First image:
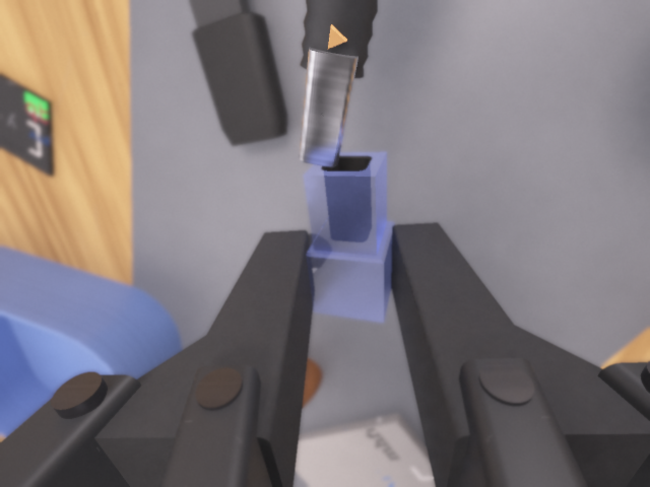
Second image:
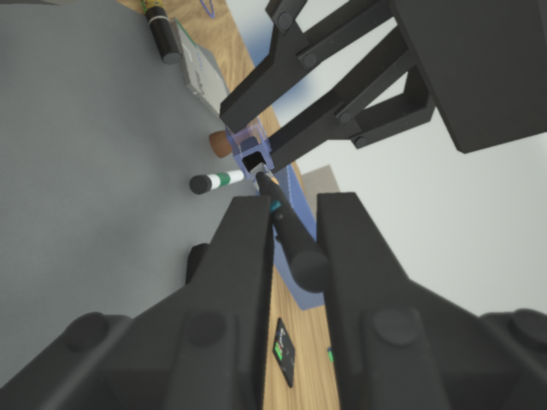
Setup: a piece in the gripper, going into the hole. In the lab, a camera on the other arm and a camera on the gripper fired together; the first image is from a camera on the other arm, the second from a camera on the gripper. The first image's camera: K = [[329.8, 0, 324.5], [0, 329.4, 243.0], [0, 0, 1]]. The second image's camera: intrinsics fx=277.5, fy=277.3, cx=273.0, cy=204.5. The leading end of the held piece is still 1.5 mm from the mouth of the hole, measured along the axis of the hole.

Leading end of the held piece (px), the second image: [260, 173]
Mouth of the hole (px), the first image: [347, 163]
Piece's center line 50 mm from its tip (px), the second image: [287, 223]
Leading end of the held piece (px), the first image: [319, 155]
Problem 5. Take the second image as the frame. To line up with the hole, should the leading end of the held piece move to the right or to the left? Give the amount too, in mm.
Left, 1.5 mm
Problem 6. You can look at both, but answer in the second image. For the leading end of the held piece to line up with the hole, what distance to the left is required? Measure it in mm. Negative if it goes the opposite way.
1.5
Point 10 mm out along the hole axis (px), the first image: [343, 104]
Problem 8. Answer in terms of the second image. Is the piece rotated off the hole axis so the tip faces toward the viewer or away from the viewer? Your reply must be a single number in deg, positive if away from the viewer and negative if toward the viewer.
17.9
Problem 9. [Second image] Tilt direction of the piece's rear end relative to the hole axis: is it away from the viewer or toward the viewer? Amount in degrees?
Toward, 17.9°
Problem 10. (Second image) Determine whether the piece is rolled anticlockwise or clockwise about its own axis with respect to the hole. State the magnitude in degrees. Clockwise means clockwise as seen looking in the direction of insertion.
Anticlockwise, 11.0°
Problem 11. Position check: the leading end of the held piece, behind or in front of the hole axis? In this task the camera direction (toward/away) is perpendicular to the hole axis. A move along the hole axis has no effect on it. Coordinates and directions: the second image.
Behind
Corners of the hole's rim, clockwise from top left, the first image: [333, 156], [371, 156], [363, 170], [321, 170]
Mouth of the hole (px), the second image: [254, 162]
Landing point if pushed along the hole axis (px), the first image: [320, 163]
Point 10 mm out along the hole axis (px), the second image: [257, 176]
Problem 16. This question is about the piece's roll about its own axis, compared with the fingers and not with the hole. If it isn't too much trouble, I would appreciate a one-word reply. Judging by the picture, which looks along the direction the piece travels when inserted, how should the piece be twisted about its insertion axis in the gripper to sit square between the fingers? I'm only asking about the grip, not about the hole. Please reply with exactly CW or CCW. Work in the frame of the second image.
CW
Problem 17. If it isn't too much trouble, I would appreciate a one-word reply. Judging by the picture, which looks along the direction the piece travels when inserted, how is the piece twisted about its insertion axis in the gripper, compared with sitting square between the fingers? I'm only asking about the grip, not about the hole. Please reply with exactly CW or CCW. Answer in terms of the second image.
CCW
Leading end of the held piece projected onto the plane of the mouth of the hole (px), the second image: [260, 171]
